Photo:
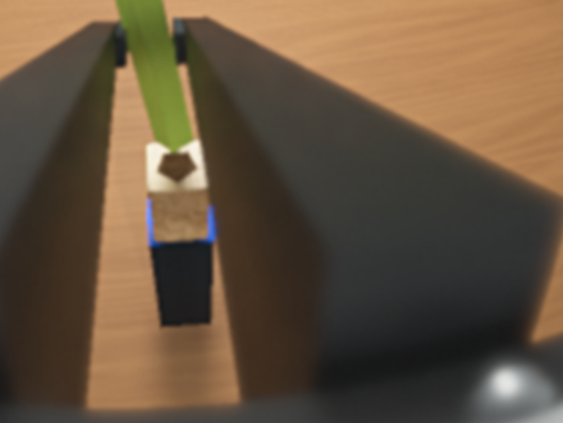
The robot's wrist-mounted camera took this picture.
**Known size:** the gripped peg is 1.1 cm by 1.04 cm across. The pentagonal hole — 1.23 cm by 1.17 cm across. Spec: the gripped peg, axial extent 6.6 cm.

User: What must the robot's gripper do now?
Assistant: Swing the gripped peg's tail end 7° to the right, pivoting on its tip. Twist it 10° anticlockwise, as seen from its tail end. Move the gripped peg 1.9 mm toward the viewer. Then push it straight in.
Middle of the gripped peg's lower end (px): [175, 138]
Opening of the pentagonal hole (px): [176, 165]
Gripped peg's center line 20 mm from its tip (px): [163, 88]
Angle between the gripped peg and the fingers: 64°
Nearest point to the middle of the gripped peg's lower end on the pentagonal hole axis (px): [175, 143]
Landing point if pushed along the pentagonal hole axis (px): [177, 160]
